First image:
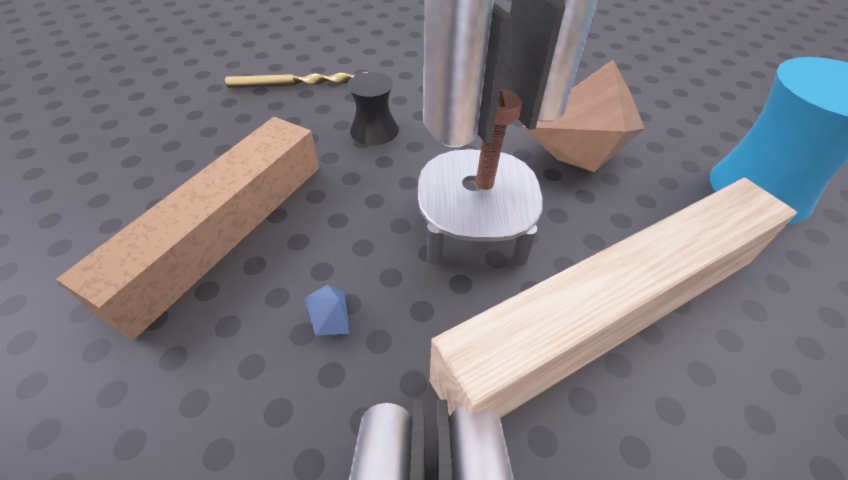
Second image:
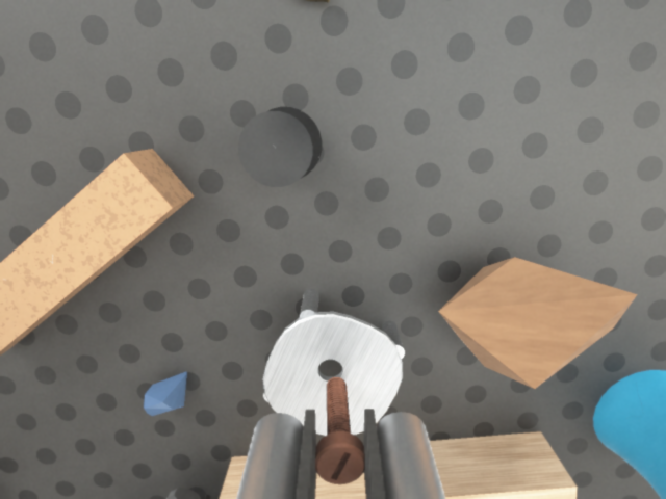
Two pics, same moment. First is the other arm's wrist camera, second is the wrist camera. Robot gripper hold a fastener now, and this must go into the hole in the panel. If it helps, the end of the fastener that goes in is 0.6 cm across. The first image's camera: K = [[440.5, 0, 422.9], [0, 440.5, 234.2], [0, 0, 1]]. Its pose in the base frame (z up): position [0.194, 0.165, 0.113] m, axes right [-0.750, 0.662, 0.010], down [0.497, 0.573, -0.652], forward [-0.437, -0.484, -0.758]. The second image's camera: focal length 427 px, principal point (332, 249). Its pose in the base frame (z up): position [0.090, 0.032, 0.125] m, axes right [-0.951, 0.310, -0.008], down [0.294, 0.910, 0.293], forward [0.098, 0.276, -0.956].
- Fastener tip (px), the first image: (484, 184)
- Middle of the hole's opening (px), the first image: (473, 183)
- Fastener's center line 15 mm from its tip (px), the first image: (491, 144)
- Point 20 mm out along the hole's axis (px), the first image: (480, 130)
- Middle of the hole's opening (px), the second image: (330, 370)
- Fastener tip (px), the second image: (336, 385)
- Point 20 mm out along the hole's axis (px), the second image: (329, 416)
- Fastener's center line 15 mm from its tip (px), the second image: (338, 420)
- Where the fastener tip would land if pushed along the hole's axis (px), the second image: (336, 381)
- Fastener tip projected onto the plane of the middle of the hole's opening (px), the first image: (483, 188)

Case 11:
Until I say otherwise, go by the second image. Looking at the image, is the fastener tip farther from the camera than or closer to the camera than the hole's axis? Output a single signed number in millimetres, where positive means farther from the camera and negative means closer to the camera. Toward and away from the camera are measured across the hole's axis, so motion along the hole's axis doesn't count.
4

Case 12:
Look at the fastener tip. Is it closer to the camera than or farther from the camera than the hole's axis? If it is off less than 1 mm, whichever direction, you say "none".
Farther

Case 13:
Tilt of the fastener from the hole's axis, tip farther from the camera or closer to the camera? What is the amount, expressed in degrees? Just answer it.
0°

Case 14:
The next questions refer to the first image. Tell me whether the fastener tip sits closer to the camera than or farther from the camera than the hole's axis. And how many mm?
2 mm closer
